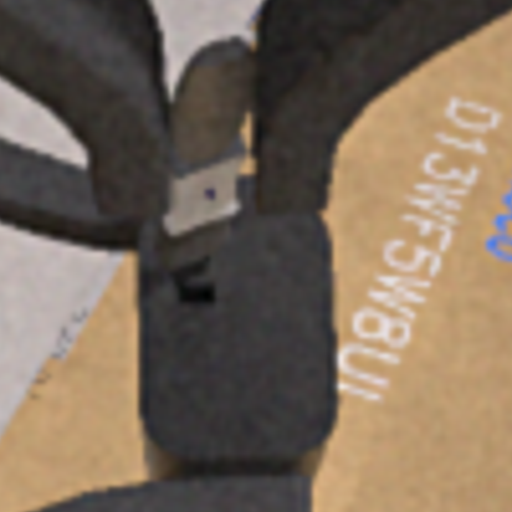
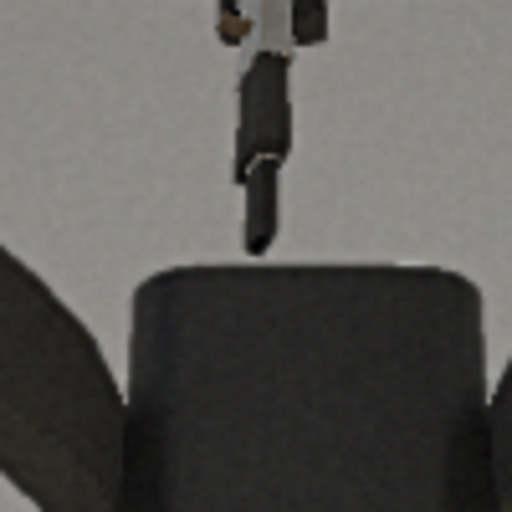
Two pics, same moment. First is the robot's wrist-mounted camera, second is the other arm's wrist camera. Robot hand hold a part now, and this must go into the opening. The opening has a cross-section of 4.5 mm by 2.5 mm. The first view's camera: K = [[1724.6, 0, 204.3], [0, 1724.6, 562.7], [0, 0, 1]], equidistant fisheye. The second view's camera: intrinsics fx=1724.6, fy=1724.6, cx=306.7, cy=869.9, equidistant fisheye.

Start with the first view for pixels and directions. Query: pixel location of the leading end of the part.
(187, 273)
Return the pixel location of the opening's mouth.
(196, 293)
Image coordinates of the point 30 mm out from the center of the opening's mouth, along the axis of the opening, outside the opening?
(197, 206)
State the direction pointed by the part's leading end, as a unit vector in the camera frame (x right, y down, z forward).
[-0.05, 0.15, 0.99]
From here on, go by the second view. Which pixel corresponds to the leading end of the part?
(260, 246)
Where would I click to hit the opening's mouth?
(265, 305)
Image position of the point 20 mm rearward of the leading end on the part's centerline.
(263, 93)
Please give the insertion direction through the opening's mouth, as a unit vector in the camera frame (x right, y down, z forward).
[0.00, 0.97, -0.26]
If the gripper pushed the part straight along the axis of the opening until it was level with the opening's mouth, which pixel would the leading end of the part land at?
(259, 299)
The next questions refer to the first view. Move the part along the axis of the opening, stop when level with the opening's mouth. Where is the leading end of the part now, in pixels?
(187, 289)
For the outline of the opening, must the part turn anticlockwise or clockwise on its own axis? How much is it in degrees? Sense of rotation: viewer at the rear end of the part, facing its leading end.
Hard to tell from this view: probably between 43° clockwise and 7° clockwise. A closer look or another angle would help.
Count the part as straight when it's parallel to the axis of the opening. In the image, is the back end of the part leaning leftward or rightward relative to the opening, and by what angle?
Rightward, 3°
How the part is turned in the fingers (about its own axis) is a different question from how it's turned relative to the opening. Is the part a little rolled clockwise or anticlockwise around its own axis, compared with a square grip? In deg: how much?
Can't tell exactly from this view: somewhere between 7° clockwise and 29° anticlockwise. I'd look again from closer, or from another side.
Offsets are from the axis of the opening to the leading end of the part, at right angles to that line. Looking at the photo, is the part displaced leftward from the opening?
Yes
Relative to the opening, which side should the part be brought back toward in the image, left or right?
Right
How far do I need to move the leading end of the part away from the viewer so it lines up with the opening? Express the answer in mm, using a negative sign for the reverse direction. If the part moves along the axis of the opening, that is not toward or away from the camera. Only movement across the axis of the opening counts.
-0.5
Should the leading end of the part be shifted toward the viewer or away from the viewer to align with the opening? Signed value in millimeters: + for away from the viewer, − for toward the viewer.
-0.5
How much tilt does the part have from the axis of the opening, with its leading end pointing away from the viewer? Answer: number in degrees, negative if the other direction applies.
0
